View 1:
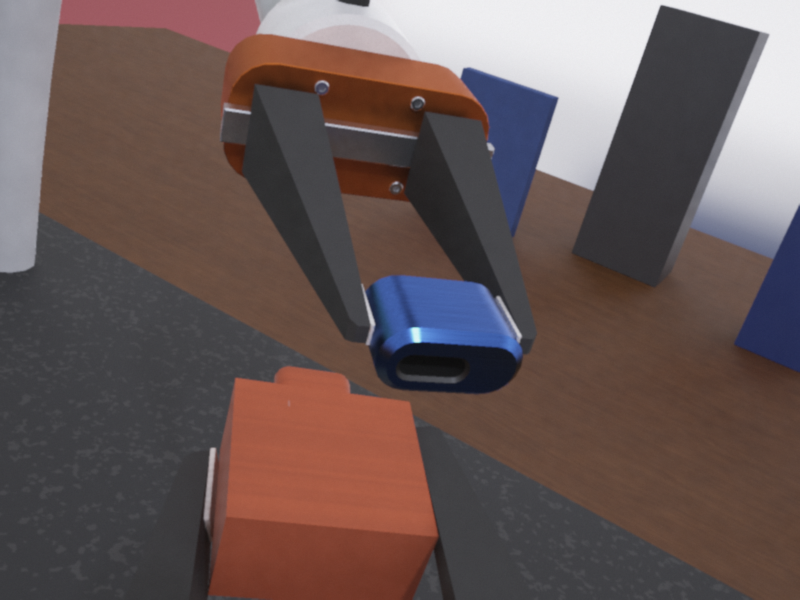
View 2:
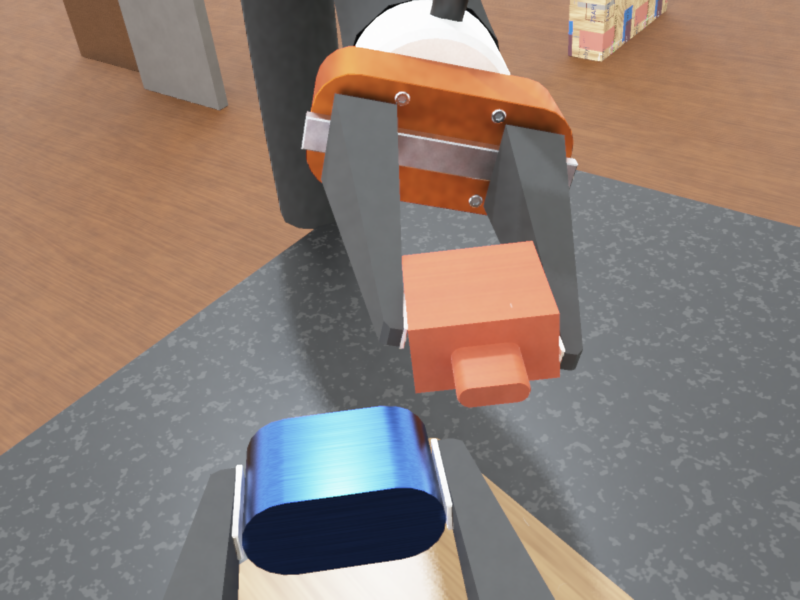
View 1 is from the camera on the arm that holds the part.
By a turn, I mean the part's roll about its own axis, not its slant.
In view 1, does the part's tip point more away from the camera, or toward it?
away
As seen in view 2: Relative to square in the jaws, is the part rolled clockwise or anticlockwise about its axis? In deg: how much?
17 deg anticlockwise
